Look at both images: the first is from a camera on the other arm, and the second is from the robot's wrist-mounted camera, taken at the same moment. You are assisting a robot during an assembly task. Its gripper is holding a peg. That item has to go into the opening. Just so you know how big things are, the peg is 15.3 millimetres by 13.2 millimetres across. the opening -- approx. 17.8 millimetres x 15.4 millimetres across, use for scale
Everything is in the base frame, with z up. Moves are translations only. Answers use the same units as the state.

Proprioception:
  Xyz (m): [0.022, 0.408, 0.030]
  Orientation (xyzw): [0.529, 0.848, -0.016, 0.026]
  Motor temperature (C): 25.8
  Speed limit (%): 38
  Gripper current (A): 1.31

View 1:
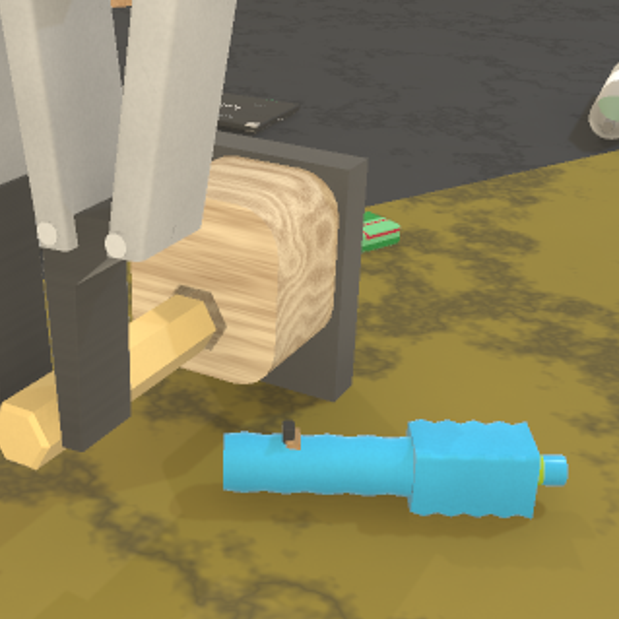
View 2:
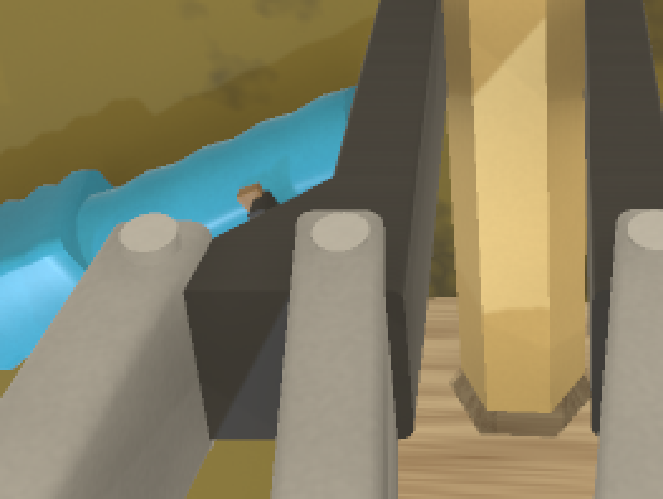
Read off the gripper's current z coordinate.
0.030 m

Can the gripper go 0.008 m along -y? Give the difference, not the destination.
[0.000, -0.008, 0.000]
